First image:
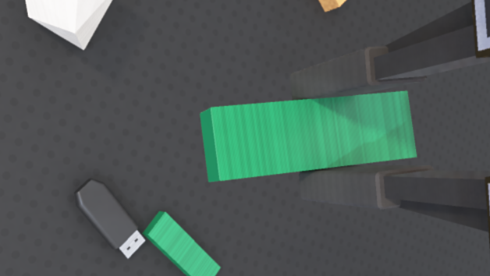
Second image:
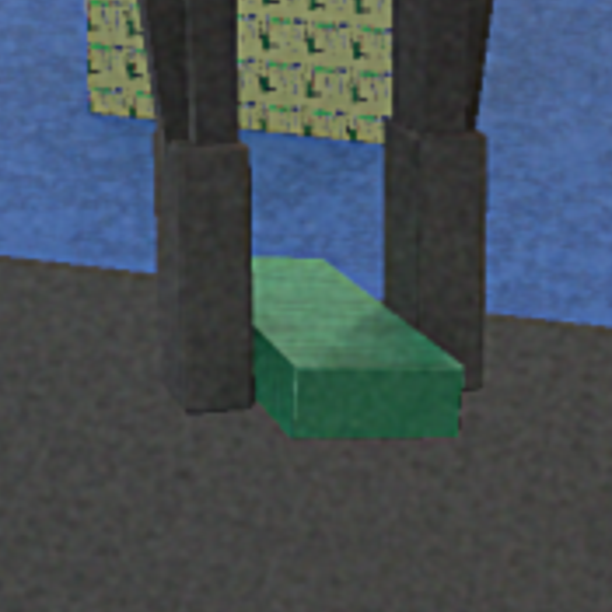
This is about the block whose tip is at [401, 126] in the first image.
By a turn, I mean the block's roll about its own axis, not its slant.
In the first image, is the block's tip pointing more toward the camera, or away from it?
away
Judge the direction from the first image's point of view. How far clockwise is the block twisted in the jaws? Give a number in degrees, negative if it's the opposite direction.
-4
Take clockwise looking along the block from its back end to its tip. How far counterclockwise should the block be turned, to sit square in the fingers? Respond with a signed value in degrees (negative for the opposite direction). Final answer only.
-4
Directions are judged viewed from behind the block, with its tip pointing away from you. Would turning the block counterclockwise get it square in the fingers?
no
